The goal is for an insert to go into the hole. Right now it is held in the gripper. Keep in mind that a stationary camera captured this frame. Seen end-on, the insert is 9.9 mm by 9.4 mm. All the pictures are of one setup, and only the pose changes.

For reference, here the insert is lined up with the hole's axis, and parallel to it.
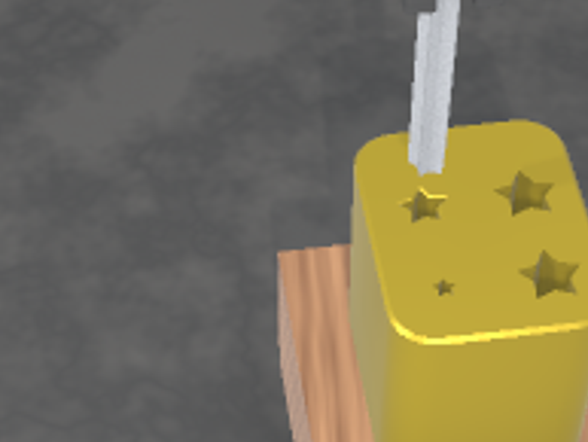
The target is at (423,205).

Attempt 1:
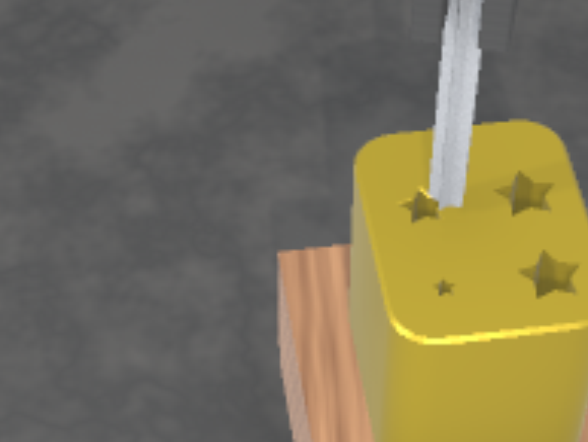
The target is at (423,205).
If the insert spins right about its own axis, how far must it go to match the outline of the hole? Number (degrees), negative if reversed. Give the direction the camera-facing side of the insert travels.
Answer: 1

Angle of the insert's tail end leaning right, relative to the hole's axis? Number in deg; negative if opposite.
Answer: 0
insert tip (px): (447,197)

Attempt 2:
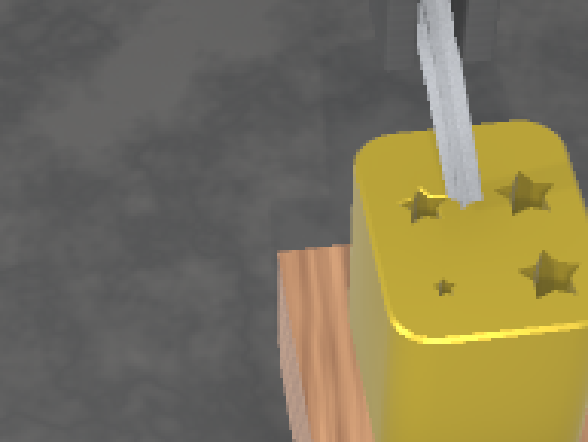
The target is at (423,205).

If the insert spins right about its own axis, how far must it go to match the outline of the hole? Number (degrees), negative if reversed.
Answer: -11

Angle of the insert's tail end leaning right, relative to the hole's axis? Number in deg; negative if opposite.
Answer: -11
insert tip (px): (466,194)

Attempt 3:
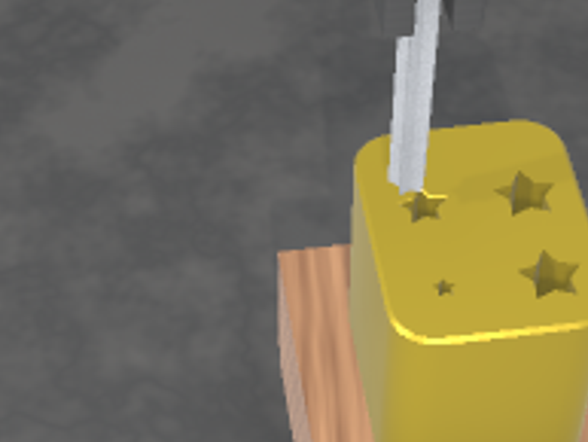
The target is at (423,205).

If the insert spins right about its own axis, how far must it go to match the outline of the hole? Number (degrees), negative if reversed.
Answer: -1

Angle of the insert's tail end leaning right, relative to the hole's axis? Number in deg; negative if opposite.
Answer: 0
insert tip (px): (407,182)

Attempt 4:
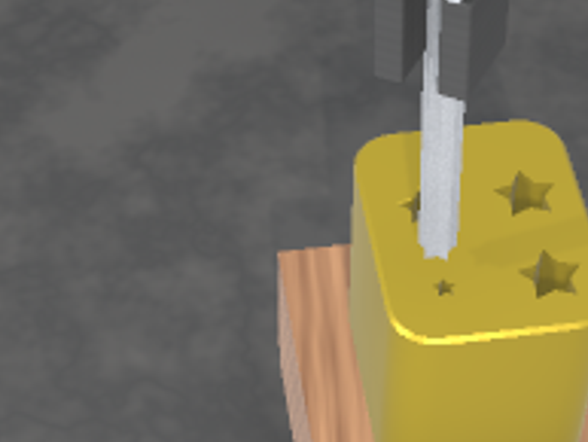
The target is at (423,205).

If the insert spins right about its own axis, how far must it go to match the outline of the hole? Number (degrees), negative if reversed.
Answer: 15

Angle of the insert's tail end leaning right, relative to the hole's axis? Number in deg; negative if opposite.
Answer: -3
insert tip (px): (437,248)
